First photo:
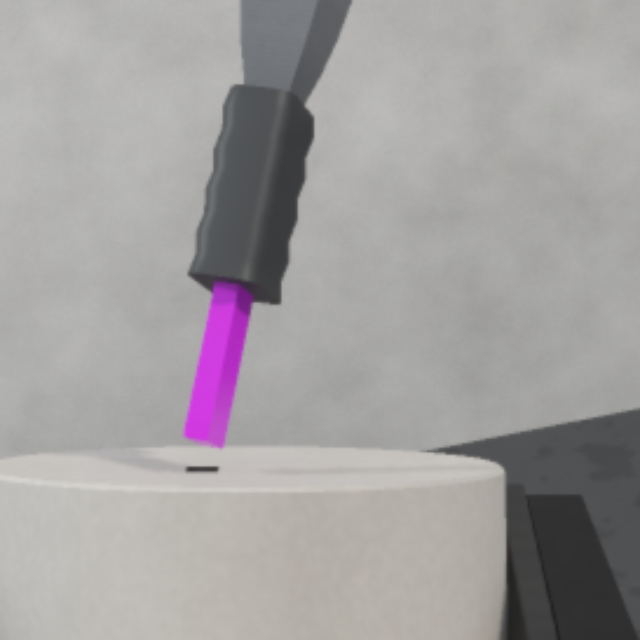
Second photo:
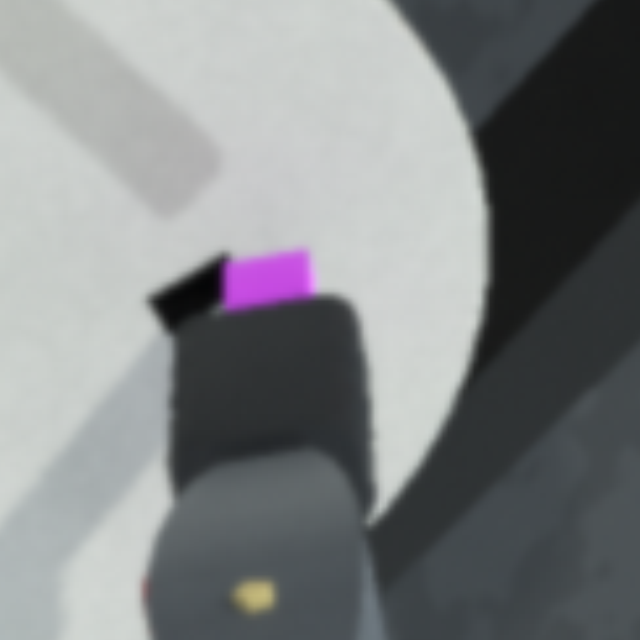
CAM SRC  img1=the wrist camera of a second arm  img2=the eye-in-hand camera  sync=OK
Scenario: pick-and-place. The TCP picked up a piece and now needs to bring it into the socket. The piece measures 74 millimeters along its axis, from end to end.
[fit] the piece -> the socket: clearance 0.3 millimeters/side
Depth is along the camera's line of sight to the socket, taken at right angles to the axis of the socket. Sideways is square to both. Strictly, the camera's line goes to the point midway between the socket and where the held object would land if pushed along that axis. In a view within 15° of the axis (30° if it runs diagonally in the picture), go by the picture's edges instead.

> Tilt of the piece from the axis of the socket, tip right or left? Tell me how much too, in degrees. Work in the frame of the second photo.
right, 9.7 degrees
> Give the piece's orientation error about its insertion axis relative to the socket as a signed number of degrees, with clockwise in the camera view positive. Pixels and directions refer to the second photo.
17.7°
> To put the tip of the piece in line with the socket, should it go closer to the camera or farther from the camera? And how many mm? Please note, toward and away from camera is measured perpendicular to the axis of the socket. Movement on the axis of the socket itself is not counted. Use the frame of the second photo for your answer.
farther, 0.3 mm
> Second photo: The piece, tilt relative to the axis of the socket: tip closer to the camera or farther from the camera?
farther
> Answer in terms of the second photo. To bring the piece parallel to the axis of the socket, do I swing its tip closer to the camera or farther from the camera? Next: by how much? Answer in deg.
closer, 11.1 degrees
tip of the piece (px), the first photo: (203, 443)
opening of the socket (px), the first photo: (202, 469)
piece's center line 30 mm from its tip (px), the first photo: (279, 69)
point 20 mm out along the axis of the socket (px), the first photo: (203, 210)
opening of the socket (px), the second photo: (197, 293)
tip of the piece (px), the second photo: (270, 272)
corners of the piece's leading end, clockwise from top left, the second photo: (226, 261), (308, 246), (315, 284), (233, 298)
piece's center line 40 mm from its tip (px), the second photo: (272, 620)
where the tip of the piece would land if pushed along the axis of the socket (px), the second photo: (260, 253)
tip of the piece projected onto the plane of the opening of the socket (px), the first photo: (203, 473)
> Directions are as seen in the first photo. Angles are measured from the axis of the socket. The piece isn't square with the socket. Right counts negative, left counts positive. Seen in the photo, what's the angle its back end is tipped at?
-11.6°
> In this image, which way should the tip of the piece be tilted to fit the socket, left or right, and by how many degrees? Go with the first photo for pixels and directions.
Right, 11.6 degrees
